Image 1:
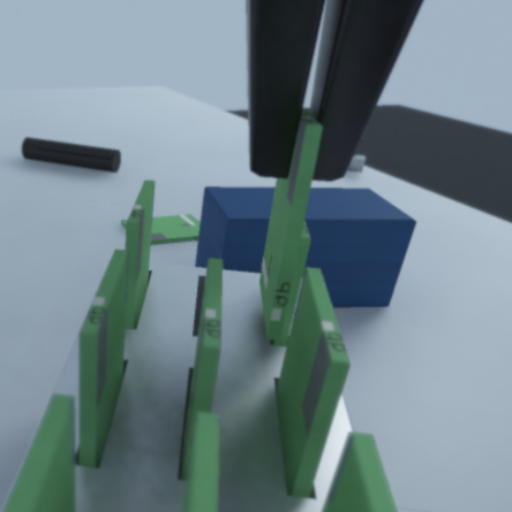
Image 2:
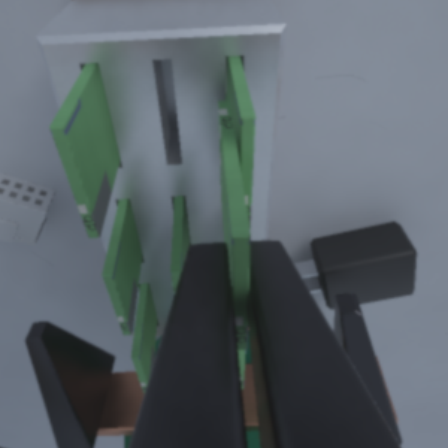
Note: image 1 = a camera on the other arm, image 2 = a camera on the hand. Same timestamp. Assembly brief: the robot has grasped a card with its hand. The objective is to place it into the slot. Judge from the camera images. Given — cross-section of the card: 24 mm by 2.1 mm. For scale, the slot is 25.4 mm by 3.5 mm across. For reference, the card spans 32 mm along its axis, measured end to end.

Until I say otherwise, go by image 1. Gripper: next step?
Swing the card's rear end 3° nearer to the camera, pivoting on its leading end. Shift the card 11 mm to the left and 6 mm further from the camera. Then slide it straight in.
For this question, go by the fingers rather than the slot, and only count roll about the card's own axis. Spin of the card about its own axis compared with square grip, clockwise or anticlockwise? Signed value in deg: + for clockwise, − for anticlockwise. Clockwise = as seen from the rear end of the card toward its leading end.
0
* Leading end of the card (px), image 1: [268, 308]
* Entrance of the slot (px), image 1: [204, 303]
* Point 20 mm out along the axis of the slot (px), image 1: [218, 201]
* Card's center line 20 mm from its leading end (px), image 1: [289, 194]
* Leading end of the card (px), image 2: [224, 152]
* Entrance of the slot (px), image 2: [169, 117]
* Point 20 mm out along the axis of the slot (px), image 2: [161, 188]
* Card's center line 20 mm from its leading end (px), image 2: [232, 228]
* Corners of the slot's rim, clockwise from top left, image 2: [152, 59], [171, 58], [182, 164], [166, 165]
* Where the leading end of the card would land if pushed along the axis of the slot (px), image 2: [223, 140]
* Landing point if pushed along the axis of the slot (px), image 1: [264, 327]
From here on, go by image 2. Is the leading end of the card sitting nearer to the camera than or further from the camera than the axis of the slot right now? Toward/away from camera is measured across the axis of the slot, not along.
Further
